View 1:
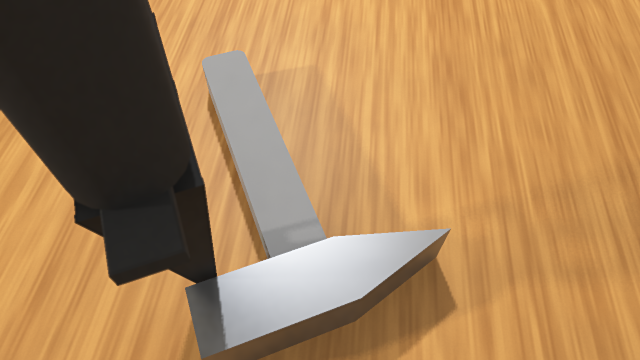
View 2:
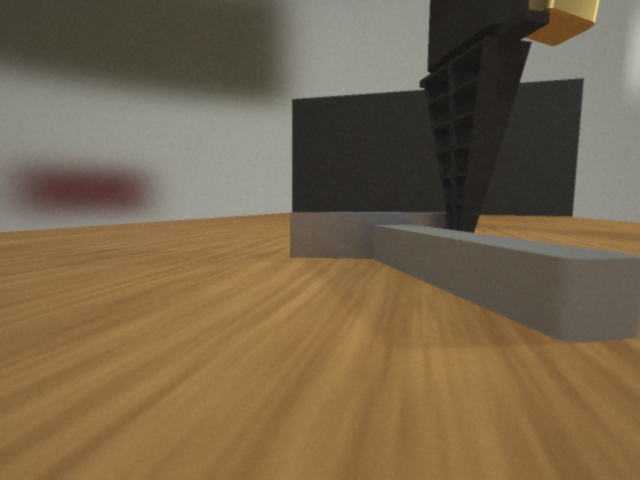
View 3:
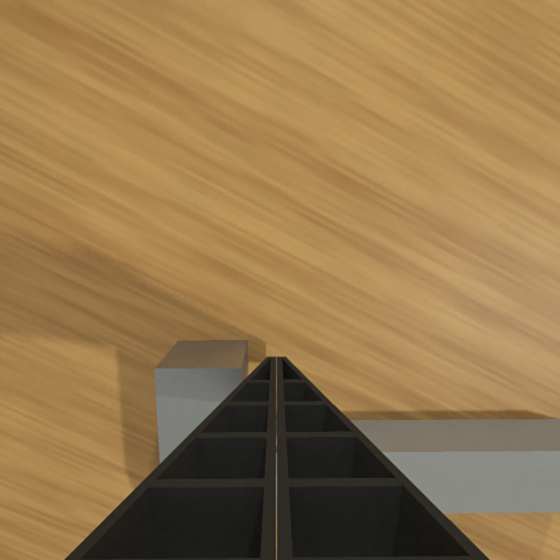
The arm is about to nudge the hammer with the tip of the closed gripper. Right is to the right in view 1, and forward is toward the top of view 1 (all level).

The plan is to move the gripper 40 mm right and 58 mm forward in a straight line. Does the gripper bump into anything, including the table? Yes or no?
Yes
